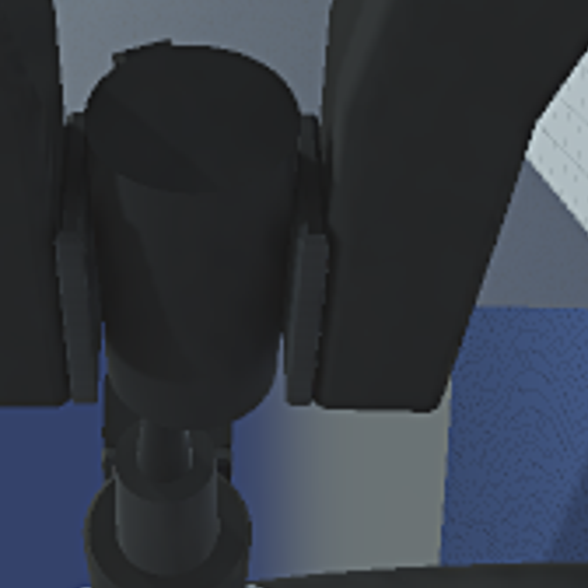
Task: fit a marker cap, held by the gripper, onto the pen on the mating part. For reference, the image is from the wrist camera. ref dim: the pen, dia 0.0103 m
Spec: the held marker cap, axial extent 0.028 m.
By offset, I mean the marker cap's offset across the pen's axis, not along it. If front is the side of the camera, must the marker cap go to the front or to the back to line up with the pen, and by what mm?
To the front, 1.3 mm.

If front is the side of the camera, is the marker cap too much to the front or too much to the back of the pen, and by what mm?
Too much to the back, 1.3 mm.

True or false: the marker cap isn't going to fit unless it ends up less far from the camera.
True

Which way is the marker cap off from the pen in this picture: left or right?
right

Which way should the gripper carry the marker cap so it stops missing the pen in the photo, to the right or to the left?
It should carry it to the left.

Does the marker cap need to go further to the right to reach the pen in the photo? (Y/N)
N

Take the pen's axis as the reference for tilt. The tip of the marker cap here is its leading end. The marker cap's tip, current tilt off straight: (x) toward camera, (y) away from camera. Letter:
x

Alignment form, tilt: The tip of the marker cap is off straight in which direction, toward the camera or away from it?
The tip is off straight by 3° toward the camera.
